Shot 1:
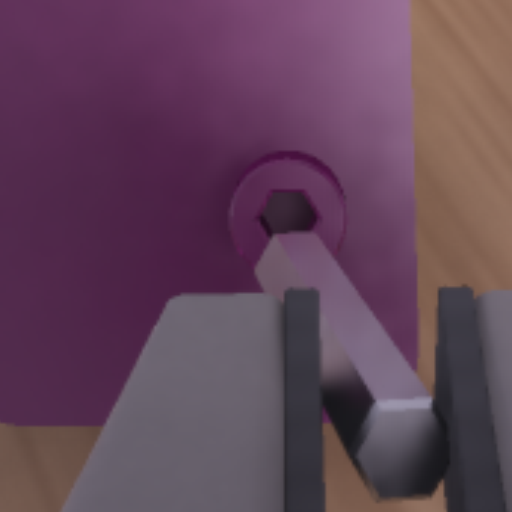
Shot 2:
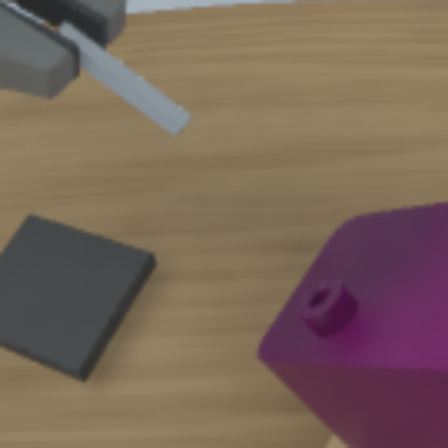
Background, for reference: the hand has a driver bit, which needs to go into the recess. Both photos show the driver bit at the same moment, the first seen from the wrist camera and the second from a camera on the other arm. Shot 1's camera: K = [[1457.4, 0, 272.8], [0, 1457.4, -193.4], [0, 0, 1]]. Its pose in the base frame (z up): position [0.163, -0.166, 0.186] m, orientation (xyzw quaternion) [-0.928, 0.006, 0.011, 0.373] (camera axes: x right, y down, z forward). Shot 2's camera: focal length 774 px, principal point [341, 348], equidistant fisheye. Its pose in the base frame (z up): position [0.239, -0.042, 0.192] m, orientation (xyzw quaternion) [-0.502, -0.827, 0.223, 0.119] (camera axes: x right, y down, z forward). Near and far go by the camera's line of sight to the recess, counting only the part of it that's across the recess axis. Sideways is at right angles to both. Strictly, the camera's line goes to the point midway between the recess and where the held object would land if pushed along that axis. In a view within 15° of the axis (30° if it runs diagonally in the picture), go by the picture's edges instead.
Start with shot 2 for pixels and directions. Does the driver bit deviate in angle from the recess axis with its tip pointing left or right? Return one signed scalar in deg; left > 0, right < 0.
-12
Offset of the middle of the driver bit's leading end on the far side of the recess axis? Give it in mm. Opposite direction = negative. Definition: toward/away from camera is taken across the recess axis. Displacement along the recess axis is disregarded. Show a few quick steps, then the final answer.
Tip at [183, 125], recess at [318, 297]
Gap along the axis ≈ 49.7 mm
Pushed straight in, it lands at [333, 298]
Its miss has a component of 11.3 px toward the camera
Scale that way ≈ 2.21 px/mm
Offset = 11.3 / 2.21 = 5.1 mm
Answer: -5.1
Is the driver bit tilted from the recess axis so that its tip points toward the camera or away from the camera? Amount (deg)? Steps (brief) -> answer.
If it were straight, the driver bit would be seen about 78° from end-on
It's seen about 77° from end-on
Its back end leans 78 - 77 = 1° toward the camera, so its tip points away from the camera
Answer: 1° away
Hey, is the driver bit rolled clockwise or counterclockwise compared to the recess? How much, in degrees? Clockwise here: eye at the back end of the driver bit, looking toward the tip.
1° clockwise
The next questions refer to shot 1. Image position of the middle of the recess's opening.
[288, 219]
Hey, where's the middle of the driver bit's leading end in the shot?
[293, 267]
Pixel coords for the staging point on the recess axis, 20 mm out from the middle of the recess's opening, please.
[286, 260]
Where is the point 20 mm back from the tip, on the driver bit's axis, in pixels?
[358, 375]
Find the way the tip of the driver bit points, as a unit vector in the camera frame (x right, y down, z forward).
[-0.17, 0.01, 0.99]
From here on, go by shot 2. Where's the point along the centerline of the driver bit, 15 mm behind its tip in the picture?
[120, 79]
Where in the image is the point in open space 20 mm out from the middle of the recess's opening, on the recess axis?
[262, 233]
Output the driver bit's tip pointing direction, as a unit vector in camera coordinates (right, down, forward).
[0.70, 0.48, 0.53]
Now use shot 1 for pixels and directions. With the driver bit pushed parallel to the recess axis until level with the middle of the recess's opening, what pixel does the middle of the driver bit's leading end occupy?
[295, 164]
